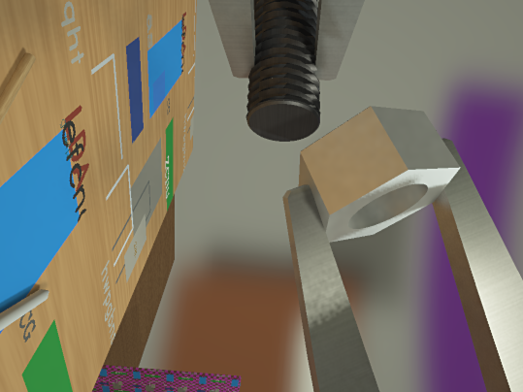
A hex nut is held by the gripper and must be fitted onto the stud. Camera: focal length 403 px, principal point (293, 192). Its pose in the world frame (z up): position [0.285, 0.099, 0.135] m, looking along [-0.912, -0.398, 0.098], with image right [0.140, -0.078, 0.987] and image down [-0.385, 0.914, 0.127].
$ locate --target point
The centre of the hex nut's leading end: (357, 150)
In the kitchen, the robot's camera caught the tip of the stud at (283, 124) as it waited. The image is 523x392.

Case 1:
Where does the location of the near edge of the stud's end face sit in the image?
(280, 103)

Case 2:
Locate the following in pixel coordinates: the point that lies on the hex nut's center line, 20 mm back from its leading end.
(387, 206)

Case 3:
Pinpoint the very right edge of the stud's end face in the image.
(318, 123)

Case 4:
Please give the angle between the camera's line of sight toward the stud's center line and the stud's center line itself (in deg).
58°

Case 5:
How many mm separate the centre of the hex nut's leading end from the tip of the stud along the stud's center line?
9 mm

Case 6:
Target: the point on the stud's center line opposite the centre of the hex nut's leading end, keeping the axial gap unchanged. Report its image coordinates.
(283, 149)

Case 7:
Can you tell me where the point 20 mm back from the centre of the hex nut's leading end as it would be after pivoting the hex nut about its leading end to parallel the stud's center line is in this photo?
(360, 212)

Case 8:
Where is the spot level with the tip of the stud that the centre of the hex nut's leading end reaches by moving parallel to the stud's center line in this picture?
(355, 125)

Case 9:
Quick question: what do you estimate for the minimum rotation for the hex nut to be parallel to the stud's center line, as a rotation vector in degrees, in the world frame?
[-21, 0, 6]

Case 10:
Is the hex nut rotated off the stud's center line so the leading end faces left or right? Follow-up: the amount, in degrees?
Left, 22°

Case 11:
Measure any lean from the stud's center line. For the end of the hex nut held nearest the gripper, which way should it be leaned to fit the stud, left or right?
left

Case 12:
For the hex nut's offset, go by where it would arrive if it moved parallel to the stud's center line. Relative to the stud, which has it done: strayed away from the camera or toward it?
away

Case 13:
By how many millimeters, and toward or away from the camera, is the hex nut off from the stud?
2 mm away from the camera.

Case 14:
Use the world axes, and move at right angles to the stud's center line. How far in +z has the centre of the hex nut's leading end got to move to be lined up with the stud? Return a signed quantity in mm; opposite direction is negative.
-22
